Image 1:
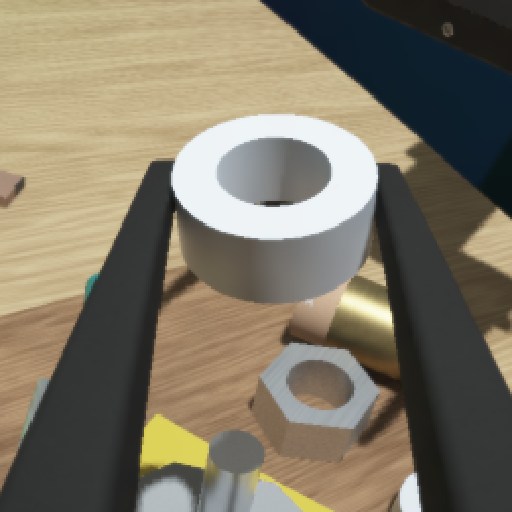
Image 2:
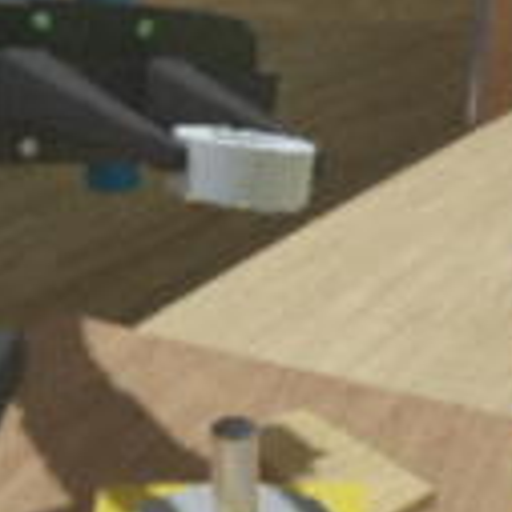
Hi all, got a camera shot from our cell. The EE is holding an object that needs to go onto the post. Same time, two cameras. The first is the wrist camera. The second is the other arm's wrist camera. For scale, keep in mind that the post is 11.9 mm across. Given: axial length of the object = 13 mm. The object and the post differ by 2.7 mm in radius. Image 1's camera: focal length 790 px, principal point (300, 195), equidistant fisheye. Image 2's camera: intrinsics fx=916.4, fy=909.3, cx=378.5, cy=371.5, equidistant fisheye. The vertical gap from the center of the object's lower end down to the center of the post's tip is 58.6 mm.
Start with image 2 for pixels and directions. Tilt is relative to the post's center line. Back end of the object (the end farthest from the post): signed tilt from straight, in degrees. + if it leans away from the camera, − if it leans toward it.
8.9°

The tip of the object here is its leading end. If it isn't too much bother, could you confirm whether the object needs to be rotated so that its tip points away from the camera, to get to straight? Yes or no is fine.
Yes

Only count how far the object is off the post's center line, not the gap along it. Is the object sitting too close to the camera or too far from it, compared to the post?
Too far

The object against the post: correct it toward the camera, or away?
toward the camera

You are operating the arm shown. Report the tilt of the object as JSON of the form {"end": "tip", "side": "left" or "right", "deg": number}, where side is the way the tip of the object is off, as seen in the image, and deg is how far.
{"end": "tip", "side": "left", "deg": 7.2}
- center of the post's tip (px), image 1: (236, 451)
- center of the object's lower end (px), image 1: (275, 235)
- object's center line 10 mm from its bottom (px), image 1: (274, 185)
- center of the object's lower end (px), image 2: (236, 195)
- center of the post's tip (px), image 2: (234, 428)
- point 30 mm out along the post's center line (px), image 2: (232, 317)
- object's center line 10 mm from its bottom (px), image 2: (243, 151)
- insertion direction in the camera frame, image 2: [-0.07, 0.88, 0.48]
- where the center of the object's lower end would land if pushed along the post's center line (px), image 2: (237, 423)
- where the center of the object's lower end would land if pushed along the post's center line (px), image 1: (228, 456)

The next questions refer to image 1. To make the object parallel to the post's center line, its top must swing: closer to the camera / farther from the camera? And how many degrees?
farther, 5.8°
